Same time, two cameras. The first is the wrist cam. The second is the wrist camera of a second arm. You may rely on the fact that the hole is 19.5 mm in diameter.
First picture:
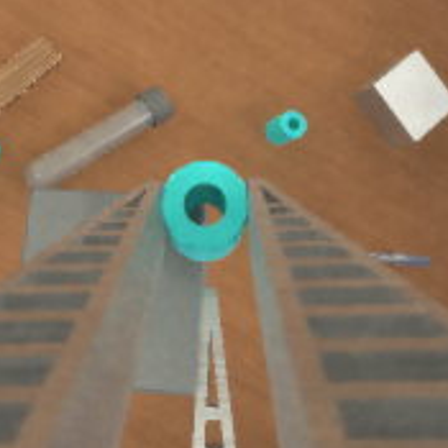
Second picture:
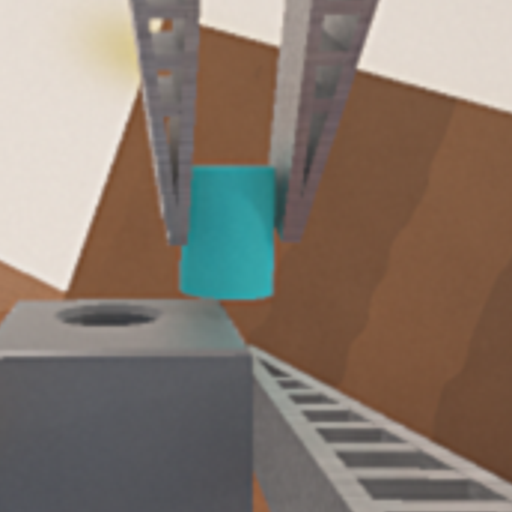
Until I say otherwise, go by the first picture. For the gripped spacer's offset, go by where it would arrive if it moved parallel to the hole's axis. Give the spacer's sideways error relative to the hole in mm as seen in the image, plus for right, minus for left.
+25 mm
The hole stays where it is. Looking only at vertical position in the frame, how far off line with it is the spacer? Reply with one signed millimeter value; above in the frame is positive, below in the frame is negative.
+9 mm
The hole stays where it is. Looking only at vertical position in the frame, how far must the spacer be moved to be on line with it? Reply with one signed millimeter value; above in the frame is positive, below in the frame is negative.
-9 mm
